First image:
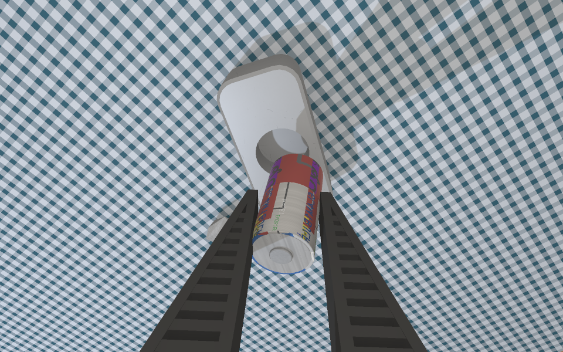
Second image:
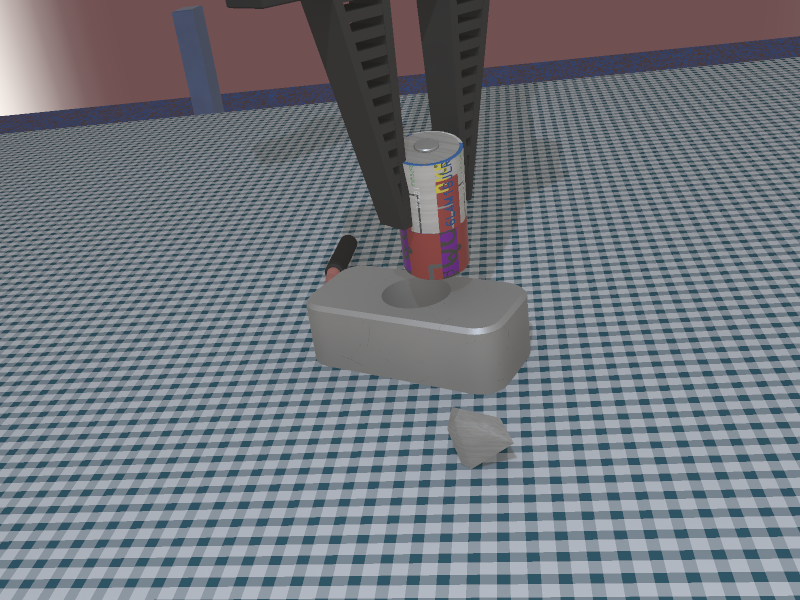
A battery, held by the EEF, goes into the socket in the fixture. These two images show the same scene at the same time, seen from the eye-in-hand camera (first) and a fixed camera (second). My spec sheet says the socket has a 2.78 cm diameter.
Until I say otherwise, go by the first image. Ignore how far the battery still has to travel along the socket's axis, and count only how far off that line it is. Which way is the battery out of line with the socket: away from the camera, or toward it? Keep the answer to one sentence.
It is out of line away from the camera.
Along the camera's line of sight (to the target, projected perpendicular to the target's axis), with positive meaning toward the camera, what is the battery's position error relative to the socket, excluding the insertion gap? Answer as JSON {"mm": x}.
{"mm": -5.6}
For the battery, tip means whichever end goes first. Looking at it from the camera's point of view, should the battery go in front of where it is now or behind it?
front
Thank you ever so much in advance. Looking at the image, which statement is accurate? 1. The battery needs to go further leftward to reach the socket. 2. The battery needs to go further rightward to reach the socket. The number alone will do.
1
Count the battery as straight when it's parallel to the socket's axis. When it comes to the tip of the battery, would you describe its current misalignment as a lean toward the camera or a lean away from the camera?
Toward
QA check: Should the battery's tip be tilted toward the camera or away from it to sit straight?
The tip should be tilted 9° away from the camera.
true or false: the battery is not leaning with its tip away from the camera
true
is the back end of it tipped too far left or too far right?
left
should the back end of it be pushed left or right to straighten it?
right
